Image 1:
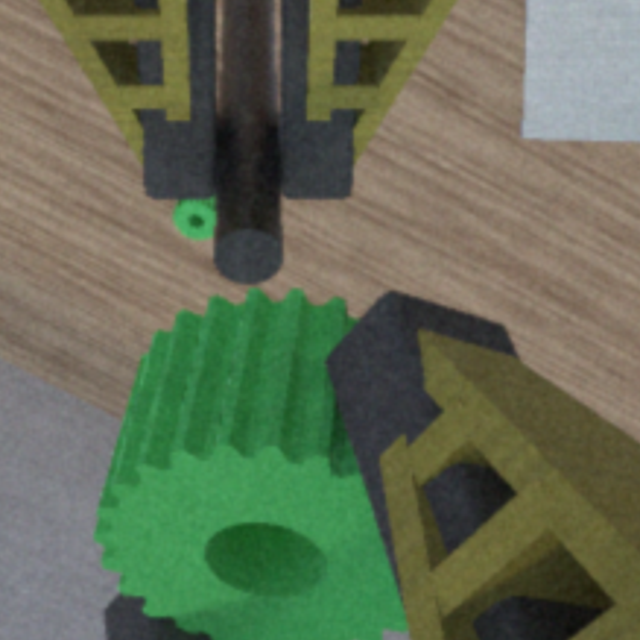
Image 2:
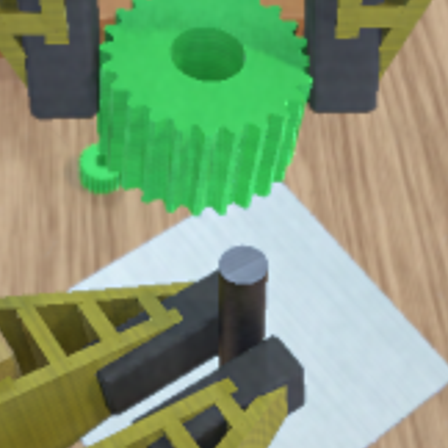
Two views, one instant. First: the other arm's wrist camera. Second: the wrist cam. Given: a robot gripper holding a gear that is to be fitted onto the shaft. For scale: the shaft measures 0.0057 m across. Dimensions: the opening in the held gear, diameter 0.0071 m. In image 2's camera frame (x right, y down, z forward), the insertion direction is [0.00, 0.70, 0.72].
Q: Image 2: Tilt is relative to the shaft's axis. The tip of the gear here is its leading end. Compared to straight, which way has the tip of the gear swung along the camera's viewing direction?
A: Away from the camera

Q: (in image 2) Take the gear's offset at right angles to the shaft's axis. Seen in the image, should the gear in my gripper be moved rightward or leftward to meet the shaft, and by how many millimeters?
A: Rightward, 5.1 mm

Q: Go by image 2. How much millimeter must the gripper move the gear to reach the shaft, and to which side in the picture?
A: 5.1 mm to the right
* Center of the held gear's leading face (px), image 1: [289, 402]
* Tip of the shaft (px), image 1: [248, 257]
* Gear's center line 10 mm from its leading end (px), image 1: [270, 531]
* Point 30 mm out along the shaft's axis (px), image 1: [248, 570]
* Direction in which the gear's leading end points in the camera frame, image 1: [0.14, -0.64, 0.76]
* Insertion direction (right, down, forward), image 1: [0.00, -0.61, 0.79]
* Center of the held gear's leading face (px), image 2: [195, 137]
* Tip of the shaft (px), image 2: [243, 264]
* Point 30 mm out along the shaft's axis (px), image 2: [248, 63]
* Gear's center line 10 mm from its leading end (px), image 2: [205, 68]
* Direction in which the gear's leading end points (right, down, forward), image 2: [-0.11, 0.62, 0.77]
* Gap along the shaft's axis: 20.4 mm
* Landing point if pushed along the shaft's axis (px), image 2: [198, 265]
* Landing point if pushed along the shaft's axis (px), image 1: [282, 213]
